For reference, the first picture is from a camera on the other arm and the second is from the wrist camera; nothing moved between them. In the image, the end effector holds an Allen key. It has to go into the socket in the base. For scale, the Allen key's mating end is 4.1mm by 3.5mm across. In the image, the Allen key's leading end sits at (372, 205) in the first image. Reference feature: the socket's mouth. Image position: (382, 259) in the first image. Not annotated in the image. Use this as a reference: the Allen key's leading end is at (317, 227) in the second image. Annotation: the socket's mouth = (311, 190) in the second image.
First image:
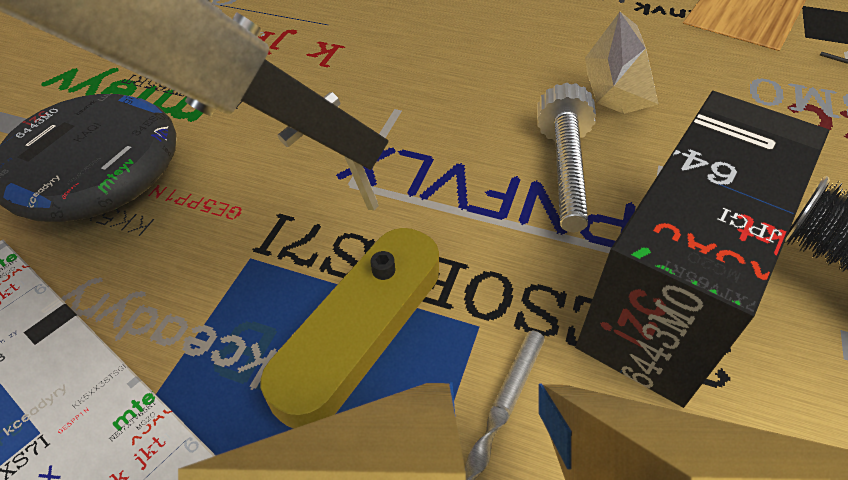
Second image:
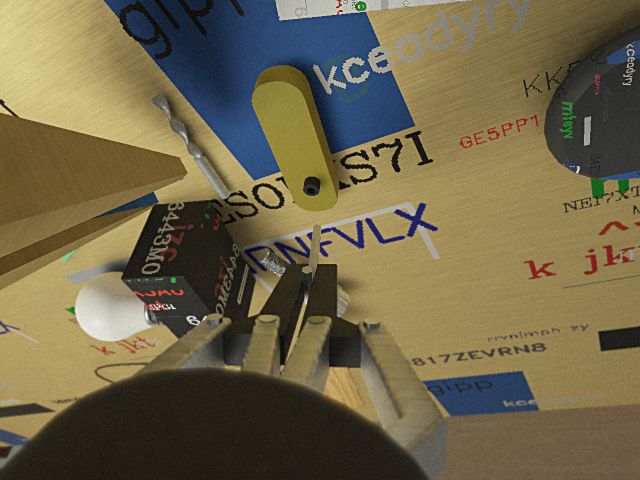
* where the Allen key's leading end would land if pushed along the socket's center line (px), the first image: (378, 247)

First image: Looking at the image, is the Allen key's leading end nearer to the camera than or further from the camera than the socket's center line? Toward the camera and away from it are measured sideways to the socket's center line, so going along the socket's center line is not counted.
further

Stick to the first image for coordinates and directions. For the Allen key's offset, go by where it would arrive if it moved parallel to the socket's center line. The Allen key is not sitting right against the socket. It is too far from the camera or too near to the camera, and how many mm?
Too far from the camera, by 5.5 mm.
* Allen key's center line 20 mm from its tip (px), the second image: (314, 257)

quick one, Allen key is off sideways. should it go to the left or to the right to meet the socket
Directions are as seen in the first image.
to the right
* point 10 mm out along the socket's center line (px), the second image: (308, 206)
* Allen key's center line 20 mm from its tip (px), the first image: (354, 163)
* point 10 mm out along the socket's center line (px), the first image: (380, 240)

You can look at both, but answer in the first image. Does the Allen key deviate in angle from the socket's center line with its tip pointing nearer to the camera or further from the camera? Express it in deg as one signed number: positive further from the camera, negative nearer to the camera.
5

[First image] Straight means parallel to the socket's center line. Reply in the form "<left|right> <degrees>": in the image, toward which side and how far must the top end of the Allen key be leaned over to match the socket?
right 10

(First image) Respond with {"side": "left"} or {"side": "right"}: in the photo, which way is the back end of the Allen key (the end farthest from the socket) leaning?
{"side": "left"}
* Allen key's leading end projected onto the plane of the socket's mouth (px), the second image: (321, 195)

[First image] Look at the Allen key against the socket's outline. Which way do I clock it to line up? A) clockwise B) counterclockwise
B

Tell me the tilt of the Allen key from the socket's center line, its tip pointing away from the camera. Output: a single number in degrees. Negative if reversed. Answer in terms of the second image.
11

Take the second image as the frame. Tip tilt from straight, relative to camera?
11° away from the camera.
